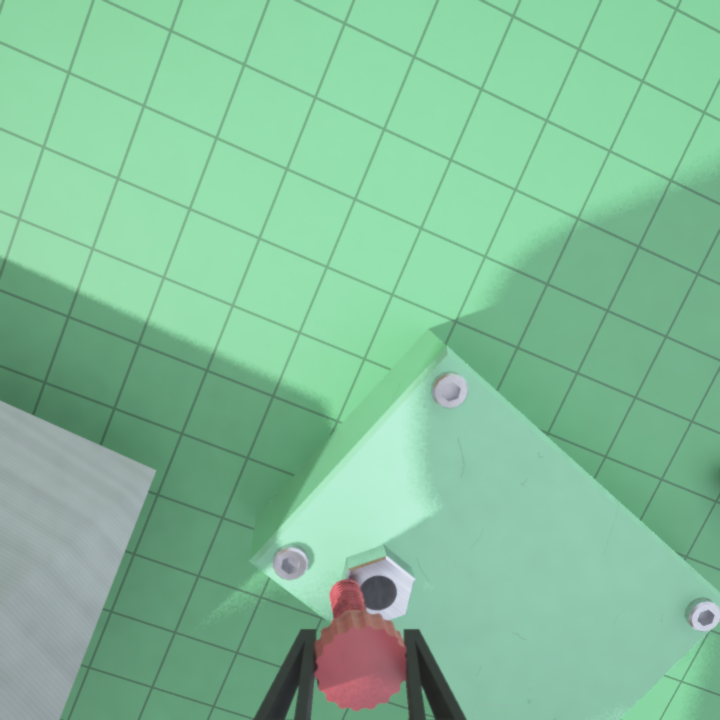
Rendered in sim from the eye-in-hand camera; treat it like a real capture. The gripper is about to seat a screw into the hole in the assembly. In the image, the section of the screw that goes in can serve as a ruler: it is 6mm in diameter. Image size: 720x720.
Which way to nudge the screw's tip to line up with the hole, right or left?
right

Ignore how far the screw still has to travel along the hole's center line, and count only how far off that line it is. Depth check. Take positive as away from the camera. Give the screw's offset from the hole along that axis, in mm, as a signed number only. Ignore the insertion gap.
-1.3
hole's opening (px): (378, 593)
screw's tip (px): (345, 593)
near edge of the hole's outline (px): (375, 575)
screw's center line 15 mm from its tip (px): (356, 641)
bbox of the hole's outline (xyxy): [358, 575, 397, 610]
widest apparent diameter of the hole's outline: 38 px
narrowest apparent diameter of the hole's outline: 35 px
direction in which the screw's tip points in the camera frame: [-0.13, -0.20, 0.97]
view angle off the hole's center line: 31°

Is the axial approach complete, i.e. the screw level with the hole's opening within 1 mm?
yes
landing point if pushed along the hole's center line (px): (345, 592)
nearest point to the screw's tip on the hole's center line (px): (378, 593)
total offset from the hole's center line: 6.0 mm
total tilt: 3°
